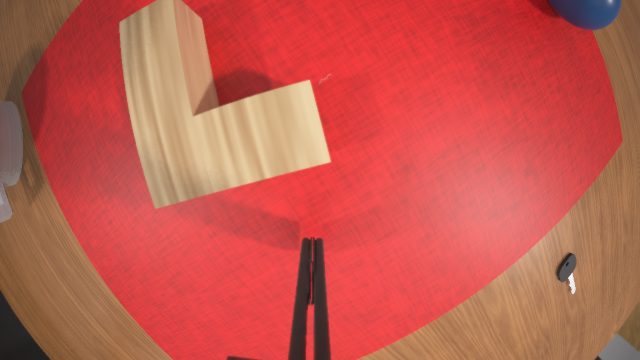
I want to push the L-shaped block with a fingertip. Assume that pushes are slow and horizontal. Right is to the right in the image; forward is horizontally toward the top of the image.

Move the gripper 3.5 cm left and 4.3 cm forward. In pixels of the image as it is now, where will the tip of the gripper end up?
[227, 154]

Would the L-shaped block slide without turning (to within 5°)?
Yes.
